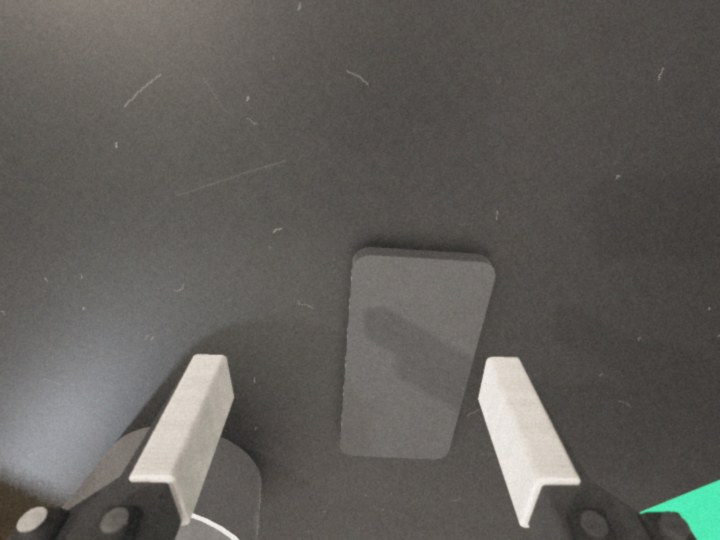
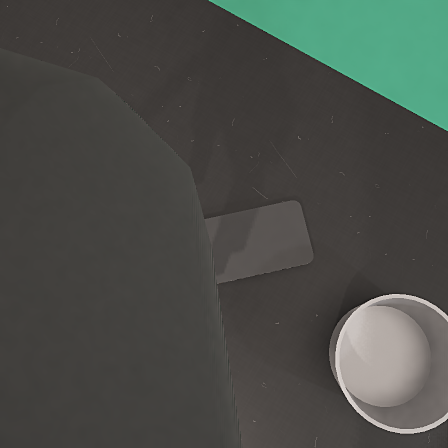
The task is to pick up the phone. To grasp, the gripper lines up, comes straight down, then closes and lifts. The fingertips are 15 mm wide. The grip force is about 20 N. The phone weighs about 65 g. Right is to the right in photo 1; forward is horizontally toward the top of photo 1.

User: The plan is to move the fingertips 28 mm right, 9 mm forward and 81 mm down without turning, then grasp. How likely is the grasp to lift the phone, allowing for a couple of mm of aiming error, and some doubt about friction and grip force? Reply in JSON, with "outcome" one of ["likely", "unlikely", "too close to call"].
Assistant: {"outcome": "unlikely"}
